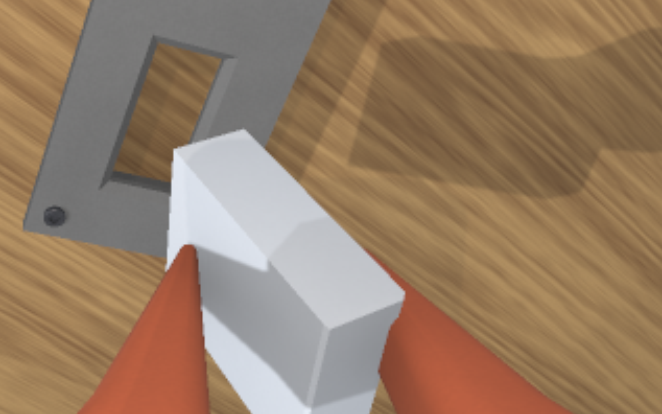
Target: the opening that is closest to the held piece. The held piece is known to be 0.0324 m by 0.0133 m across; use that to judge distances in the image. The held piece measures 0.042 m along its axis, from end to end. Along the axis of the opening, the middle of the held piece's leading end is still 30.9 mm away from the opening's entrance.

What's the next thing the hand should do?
Tilt the held piece's rear end 18° to the left and 11° nearer to the camera, pivoting on its leading end. Roll it 18° clockwise, as seen from its rear end. Shift the held piece 2.2 mm to the left. Then slide it straight in.
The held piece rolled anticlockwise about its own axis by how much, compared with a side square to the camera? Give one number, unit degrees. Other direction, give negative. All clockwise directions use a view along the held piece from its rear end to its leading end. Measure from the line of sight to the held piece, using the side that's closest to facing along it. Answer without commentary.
-32
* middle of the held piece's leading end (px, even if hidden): [200, 211]
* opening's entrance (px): [166, 126]
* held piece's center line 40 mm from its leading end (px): [338, 379]
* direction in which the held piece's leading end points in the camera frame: [-0.45, -0.56, 0.70]
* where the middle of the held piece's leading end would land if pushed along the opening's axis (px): [176, 124]
